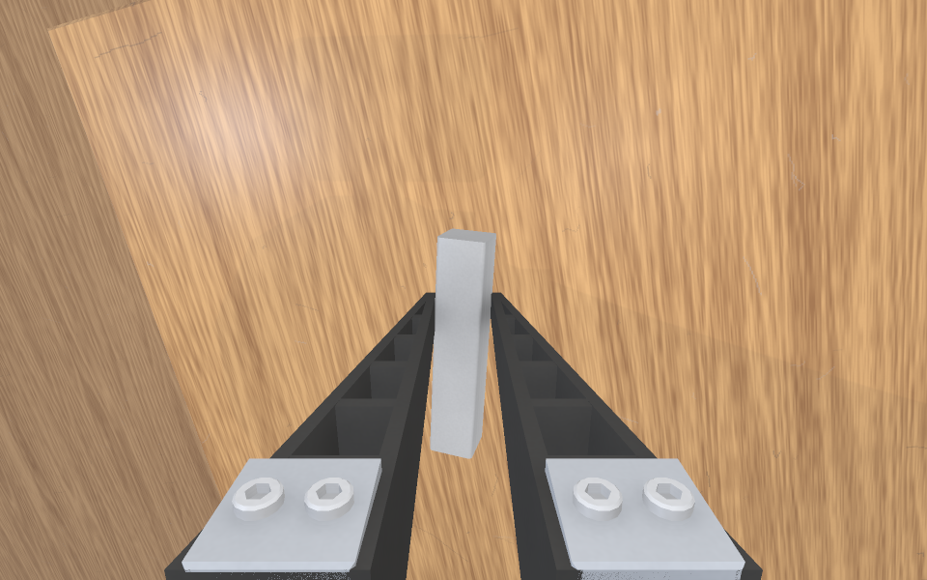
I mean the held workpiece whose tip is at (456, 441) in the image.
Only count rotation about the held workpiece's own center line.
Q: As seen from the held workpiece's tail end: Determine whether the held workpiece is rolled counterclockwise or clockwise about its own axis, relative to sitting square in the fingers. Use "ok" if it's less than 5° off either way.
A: Clockwise

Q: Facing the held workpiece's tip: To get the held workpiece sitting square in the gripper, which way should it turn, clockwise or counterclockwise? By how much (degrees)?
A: 17° clockwise

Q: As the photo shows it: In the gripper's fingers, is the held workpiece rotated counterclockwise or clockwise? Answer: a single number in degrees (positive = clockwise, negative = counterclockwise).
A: 17

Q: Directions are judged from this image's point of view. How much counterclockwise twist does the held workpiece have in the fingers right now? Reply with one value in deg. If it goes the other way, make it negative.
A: -17
